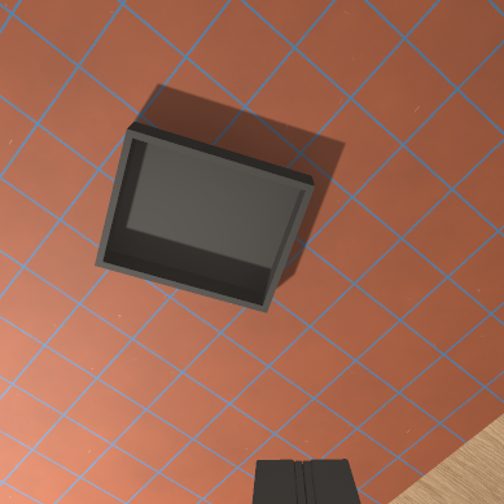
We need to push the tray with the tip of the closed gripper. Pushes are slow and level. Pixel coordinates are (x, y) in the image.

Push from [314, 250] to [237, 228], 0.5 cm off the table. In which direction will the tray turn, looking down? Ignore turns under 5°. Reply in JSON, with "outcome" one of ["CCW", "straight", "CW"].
{"outcome": "straight"}
